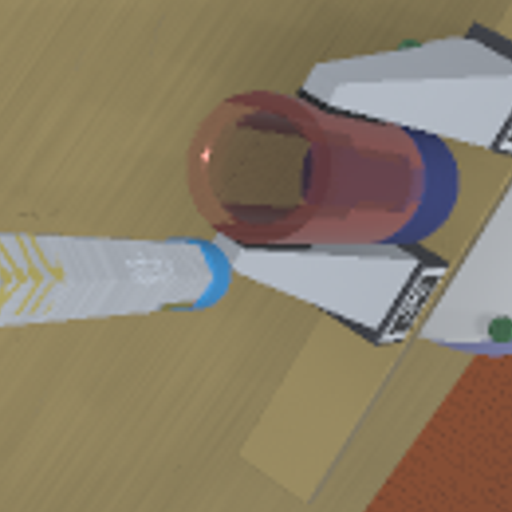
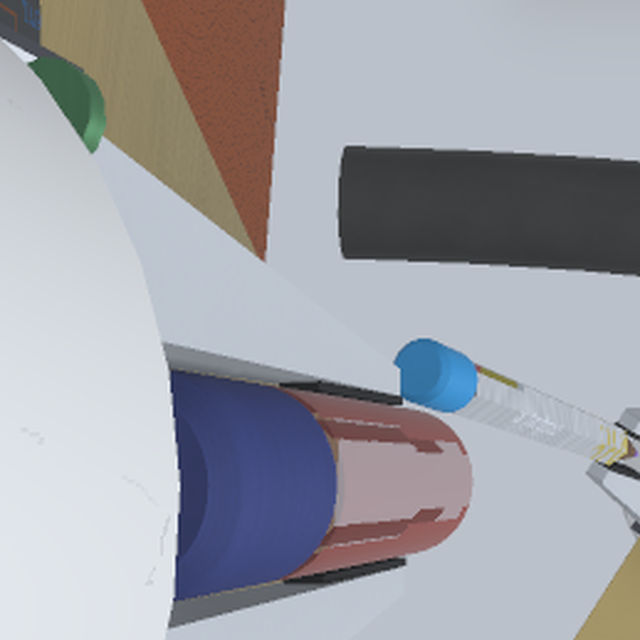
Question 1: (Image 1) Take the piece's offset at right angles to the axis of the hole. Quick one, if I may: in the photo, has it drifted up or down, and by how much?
Down, 14 mm
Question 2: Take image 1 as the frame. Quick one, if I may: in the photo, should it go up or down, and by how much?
Up, 14 mm
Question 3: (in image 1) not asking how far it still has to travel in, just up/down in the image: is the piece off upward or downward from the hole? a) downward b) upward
a
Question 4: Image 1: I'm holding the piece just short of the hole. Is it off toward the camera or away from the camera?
It's off away from the camera.
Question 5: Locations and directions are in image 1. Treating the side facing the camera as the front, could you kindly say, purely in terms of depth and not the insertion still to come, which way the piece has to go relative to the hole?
Toward the front
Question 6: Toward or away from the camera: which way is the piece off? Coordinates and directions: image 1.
Away from the camera
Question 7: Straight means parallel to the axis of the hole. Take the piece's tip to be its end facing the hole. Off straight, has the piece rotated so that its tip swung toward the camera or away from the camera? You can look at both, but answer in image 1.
Away from the camera
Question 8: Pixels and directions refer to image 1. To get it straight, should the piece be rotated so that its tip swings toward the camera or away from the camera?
Toward the camera
